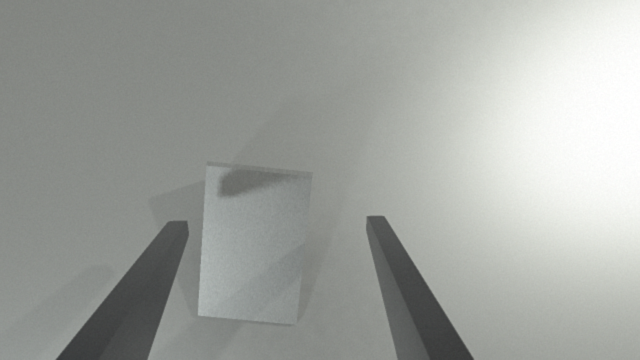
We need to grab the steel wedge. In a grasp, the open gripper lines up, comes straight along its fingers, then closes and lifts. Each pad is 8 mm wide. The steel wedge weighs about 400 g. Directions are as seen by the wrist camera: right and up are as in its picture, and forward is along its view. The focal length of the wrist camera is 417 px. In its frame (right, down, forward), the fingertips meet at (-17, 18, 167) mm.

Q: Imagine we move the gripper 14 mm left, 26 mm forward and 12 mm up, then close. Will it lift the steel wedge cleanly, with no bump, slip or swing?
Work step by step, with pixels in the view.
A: Open fingertips: (175, 193) and (330, 190)
Their height above the table: 15 mm
Way in: clear.
The fingers overlap it by 13 mm from their tips.
Width at the pads: 46 mm
Once gripped, the pads press on it about 5° from head-on.
Weight: about 400 g
Center of mass: (257, 226)
The pads can hold that.
Answer: Yes.

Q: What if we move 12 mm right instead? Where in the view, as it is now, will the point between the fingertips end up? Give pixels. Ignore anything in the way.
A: (309, 224)

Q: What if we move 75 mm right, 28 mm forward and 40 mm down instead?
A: (444, 304)

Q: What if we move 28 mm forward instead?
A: (284, 218)

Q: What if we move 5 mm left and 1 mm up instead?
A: (264, 222)
